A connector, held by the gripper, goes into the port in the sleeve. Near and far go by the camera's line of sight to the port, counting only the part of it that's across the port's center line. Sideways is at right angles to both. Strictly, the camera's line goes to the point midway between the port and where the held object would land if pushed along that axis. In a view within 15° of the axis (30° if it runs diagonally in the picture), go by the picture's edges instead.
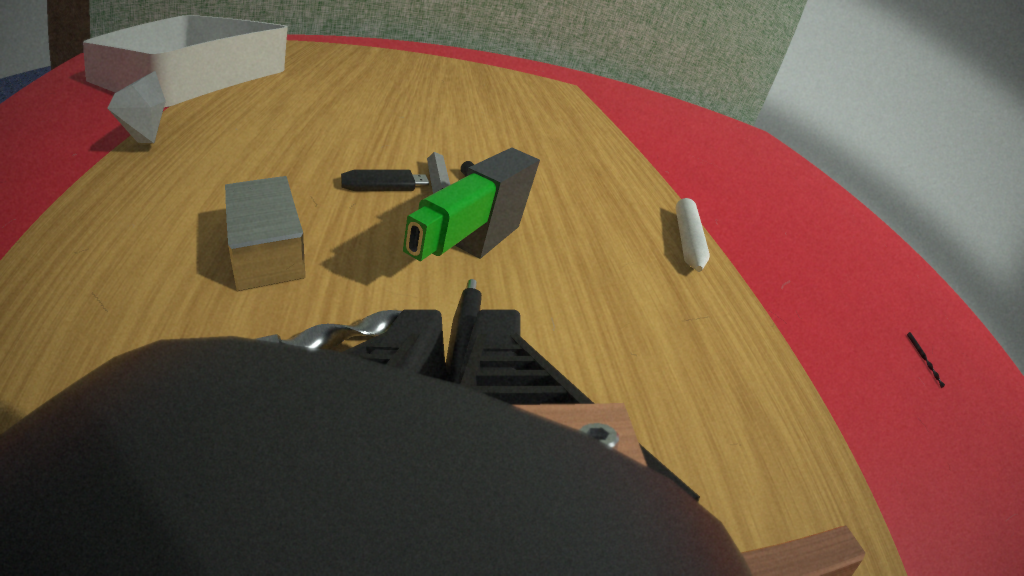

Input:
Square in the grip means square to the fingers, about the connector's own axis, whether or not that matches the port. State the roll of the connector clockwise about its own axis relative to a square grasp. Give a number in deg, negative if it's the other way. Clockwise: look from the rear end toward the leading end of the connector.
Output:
20
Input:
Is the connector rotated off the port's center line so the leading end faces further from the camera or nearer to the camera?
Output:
Further
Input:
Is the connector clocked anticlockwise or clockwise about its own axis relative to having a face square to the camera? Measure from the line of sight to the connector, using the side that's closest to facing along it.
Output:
Clockwise
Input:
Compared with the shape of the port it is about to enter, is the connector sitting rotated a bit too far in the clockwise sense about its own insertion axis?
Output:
Yes
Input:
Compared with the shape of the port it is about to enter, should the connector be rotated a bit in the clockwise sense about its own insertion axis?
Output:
No
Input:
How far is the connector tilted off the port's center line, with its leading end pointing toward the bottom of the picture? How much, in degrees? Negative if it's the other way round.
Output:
-23
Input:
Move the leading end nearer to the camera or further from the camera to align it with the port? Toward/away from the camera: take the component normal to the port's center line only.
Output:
Further
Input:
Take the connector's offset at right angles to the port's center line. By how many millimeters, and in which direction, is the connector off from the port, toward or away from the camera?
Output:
6.0 mm toward the camera
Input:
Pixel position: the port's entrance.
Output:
(414, 238)
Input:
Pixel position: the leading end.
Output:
(469, 289)
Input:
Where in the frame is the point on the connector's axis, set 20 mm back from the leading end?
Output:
(461, 343)
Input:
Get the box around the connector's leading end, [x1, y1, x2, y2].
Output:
[462, 278, 476, 300]
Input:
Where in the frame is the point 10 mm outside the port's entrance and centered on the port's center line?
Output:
(391, 253)
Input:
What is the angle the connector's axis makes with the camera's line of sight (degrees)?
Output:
41
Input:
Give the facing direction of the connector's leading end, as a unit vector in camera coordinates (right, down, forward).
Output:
[0.02, -0.64, 0.77]
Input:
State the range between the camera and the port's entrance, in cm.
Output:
12.4 cm
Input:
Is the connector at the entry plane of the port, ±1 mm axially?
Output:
Yes
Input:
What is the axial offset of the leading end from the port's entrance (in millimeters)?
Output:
0.7
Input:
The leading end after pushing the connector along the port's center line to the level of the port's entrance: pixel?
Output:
(470, 288)
